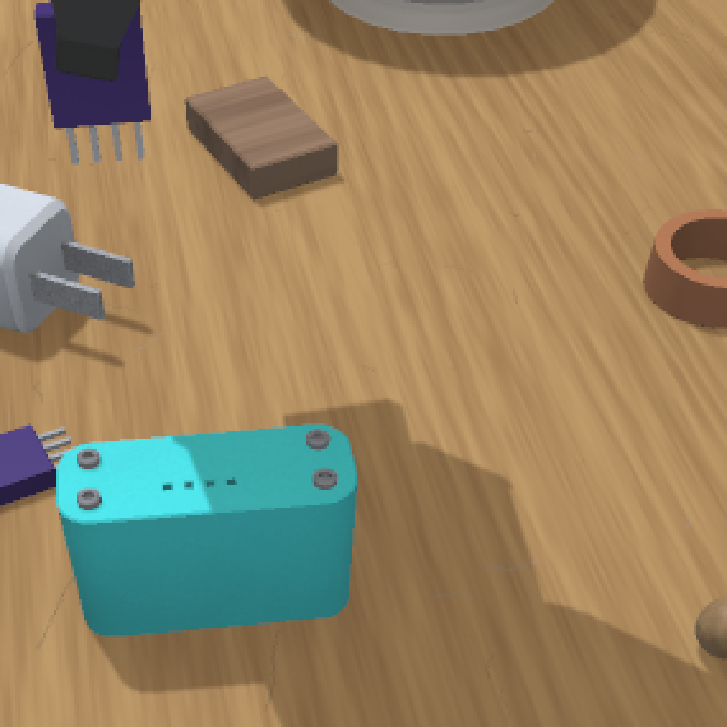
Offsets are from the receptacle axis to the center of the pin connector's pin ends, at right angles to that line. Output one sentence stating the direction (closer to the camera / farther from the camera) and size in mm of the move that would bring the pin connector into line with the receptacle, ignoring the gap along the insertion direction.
Move it 41.7 mm closer to the camera.

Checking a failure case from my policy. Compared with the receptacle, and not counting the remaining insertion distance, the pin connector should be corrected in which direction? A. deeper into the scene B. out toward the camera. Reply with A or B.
B

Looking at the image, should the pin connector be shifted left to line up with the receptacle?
No
